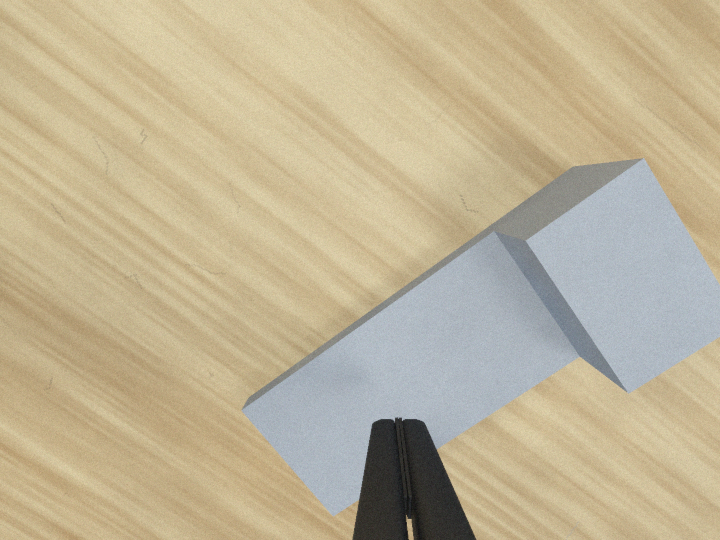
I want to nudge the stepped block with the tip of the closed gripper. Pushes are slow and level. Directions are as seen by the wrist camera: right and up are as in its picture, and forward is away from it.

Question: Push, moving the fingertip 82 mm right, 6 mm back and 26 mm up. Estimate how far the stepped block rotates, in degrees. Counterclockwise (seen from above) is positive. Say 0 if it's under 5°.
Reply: 18

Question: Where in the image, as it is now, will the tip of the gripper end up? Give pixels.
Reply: (685, 343)

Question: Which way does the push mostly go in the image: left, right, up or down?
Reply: right

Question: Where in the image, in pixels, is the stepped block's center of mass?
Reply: (505, 321)
